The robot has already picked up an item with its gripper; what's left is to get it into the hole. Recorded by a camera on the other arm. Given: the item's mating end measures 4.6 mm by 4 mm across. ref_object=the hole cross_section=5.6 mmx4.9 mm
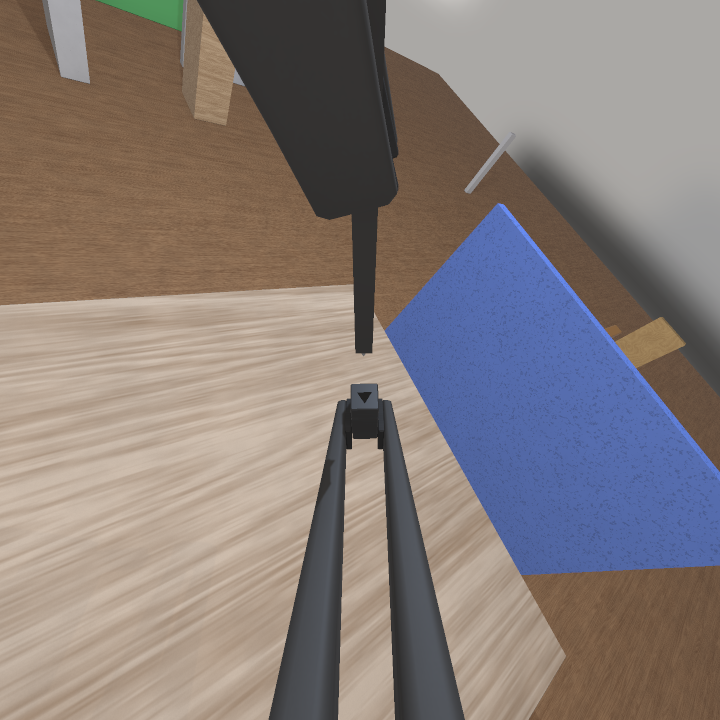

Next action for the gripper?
It's lined up and straight, so slide it straight in.

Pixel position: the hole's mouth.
[364, 396]

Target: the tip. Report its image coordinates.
[363, 350]

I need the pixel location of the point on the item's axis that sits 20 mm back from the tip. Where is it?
[363, 302]

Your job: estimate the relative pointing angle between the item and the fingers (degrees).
17

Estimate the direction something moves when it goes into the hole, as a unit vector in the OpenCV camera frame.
[0.01, 0.59, 0.81]

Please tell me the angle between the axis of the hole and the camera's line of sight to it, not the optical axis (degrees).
30

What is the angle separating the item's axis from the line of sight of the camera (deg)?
38

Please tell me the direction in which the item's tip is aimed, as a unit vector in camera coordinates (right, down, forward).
[0.01, 0.59, 0.81]

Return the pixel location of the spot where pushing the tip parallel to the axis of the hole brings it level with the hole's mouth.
[363, 396]

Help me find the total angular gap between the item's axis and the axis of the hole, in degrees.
0
